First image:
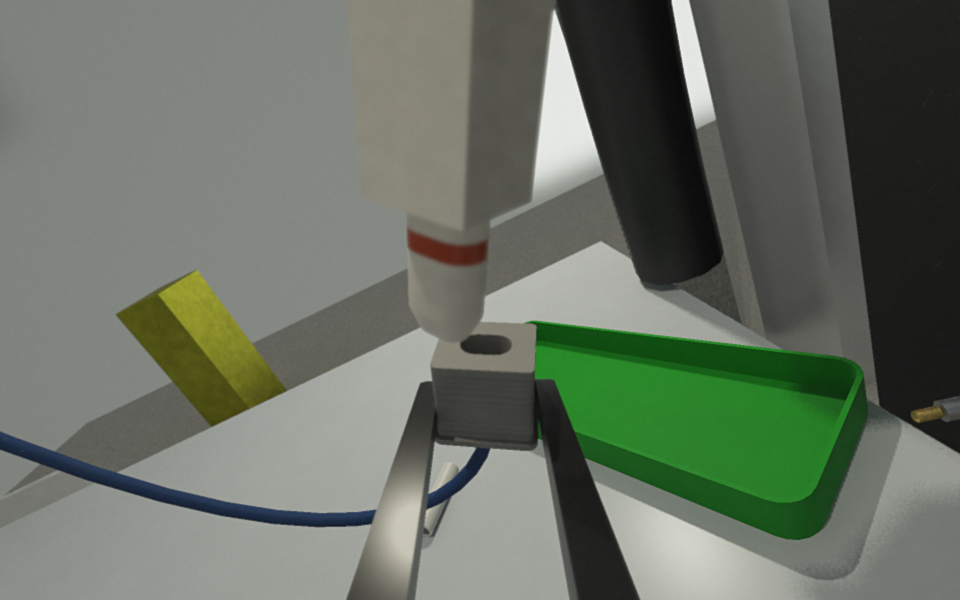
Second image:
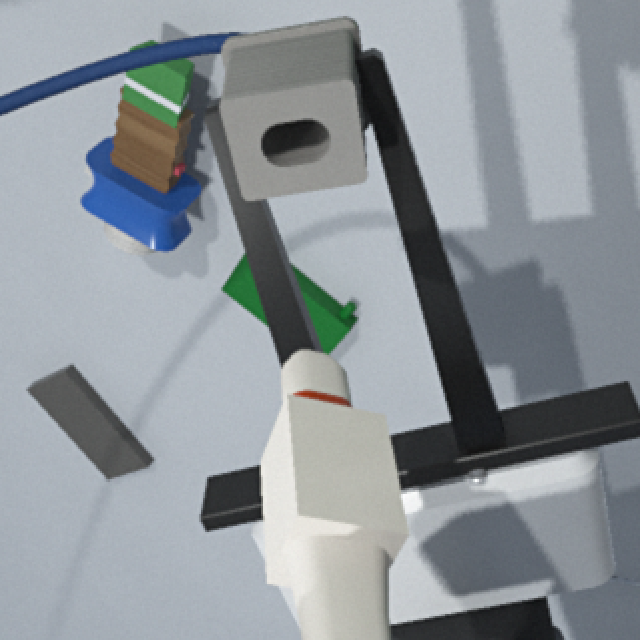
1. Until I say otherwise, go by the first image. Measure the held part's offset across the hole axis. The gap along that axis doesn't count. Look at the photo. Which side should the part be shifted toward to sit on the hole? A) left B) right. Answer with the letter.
B
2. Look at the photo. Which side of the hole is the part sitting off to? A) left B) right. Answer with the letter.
A
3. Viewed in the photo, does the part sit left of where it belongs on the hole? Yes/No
Yes
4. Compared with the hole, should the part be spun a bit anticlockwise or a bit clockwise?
anticlockwise
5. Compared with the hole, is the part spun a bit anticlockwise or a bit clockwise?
clockwise
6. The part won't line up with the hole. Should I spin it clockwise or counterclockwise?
Spin it 29° counterclockwise.
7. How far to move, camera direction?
31.3 mm away from the camera.
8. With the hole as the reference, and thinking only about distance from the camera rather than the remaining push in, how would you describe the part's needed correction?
Further from the camera
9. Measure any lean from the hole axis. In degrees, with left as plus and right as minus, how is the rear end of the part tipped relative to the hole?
-6°
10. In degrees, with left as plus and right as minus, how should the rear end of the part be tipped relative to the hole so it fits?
+6°
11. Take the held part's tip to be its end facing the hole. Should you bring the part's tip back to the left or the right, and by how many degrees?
The right, 6°
